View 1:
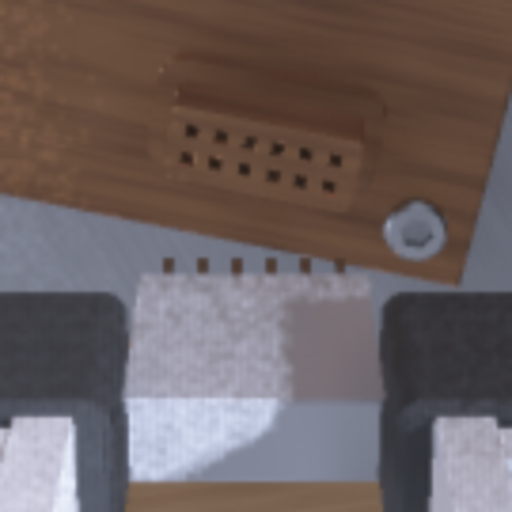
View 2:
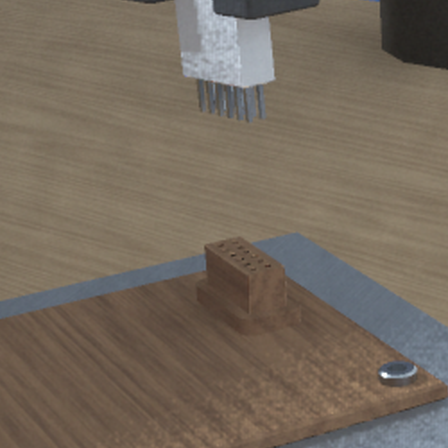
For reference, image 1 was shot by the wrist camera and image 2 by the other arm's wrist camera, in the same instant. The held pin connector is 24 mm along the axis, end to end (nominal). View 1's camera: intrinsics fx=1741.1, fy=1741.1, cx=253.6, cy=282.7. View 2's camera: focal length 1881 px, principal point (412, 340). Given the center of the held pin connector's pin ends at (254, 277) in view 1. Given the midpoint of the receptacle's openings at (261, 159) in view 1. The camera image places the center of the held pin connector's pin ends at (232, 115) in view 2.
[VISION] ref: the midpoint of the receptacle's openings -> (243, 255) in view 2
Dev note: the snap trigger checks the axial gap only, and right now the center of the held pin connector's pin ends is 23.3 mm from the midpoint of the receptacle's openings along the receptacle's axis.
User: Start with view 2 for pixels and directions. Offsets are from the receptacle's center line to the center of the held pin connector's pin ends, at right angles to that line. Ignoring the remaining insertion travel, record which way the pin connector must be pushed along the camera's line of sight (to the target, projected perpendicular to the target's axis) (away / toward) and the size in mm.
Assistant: Toward, 1 mm

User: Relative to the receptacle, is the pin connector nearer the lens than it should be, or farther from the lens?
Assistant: Farther

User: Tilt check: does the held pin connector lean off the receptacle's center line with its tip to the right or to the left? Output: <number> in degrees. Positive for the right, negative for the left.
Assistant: 1

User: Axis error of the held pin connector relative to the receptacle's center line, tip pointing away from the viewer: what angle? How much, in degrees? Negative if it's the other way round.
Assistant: -4

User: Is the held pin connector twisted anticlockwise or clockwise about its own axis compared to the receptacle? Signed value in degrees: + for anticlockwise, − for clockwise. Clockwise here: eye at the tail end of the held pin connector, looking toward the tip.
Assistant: 11

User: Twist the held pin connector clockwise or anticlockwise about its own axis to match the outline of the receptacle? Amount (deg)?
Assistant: 11 deg clockwise

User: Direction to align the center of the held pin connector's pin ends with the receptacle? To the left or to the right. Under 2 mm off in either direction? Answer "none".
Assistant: none

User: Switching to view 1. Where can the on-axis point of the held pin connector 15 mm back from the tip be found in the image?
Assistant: (254, 371)

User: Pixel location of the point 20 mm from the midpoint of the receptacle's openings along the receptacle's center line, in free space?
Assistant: (244, 250)

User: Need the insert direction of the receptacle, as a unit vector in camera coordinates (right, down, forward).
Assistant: [0.07, -0.41, 0.91]

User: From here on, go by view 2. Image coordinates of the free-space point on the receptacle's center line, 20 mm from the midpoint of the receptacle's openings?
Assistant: (233, 137)

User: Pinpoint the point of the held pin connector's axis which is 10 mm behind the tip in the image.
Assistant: (225, 52)

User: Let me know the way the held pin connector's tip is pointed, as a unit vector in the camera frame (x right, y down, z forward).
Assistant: [0.07, 0.94, 0.34]

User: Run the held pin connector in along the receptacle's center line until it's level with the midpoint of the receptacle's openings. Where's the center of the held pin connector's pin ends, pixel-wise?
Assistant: (243, 252)

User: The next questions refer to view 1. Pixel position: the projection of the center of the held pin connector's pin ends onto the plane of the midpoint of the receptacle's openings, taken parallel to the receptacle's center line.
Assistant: (271, 168)

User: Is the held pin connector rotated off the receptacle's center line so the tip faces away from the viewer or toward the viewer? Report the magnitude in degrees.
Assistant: 0 deg

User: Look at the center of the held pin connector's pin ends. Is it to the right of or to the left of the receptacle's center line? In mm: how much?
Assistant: 1 mm right

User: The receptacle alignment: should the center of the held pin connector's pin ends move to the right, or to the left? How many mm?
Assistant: 1 mm left
